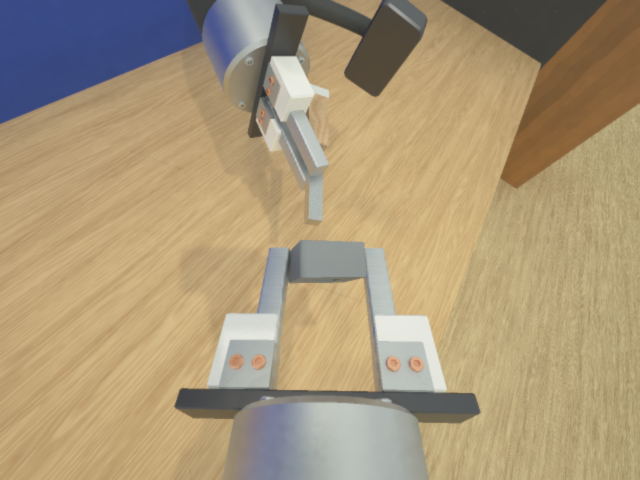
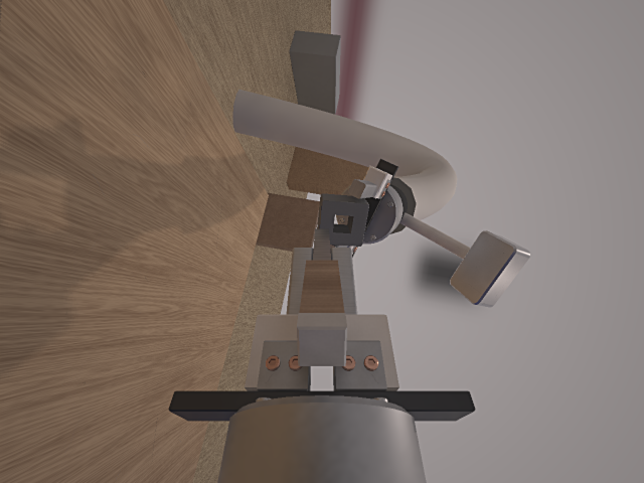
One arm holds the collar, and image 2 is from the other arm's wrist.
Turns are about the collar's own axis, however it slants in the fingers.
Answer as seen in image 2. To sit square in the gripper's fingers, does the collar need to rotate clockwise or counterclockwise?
clockwise
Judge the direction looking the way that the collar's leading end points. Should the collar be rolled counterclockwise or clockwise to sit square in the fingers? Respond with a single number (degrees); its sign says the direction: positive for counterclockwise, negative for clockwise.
17.7
